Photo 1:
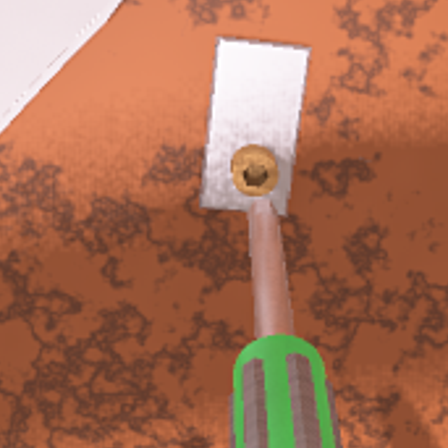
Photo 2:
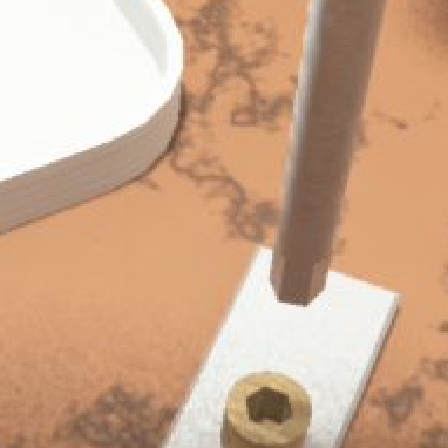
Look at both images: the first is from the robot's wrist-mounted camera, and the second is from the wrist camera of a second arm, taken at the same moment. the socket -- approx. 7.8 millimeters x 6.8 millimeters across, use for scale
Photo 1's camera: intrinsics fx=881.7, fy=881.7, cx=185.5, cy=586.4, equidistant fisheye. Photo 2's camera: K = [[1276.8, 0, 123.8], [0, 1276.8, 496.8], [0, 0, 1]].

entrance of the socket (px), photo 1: (255, 175)
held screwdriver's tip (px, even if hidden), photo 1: (262, 210)
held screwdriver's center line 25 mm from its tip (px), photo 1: (266, 252)
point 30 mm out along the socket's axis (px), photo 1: (262, 210)
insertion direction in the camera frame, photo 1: [0.01, -0.70, 0.71]
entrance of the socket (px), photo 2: (268, 407)
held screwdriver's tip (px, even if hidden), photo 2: (296, 286)
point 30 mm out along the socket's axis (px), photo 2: (296, 287)
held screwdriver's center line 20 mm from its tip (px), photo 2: (313, 188)
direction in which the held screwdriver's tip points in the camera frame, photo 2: [0.02, 0.43, 0.90]
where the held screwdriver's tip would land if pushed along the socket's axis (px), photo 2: (268, 406)
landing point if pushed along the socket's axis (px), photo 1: (255, 175)

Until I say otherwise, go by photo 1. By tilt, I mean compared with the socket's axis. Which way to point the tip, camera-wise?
Away from the camera.

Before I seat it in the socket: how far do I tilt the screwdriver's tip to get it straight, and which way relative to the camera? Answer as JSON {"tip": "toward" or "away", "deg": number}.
{"tip": "away", "deg": 2}

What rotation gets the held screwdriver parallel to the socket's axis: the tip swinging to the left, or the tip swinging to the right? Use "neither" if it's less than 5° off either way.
neither

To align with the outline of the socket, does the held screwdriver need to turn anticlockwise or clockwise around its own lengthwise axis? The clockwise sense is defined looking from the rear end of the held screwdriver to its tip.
clockwise
